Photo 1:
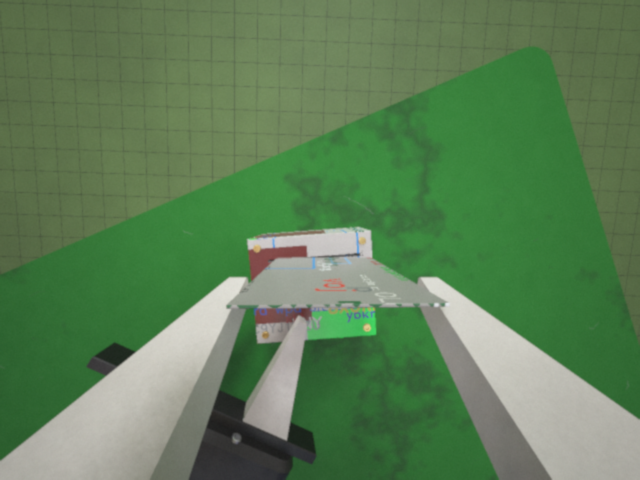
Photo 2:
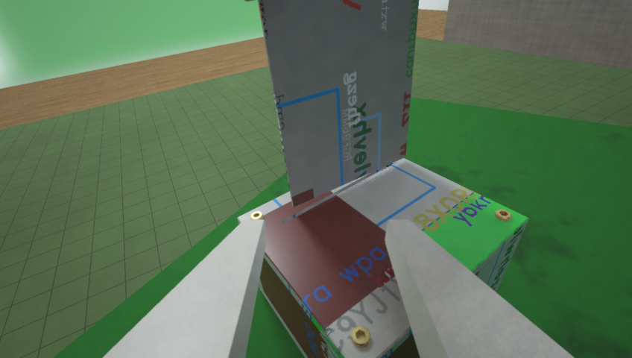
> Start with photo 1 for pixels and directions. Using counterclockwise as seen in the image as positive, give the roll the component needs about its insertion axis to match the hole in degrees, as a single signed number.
4

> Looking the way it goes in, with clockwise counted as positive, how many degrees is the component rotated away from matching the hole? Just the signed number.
+4

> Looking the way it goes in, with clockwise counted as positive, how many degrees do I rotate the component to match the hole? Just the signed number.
-4

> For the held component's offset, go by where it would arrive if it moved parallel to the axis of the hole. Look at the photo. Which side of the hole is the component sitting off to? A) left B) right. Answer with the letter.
B

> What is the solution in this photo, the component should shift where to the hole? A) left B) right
A

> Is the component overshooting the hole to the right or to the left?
right

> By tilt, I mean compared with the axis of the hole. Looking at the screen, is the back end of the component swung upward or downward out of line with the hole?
upward
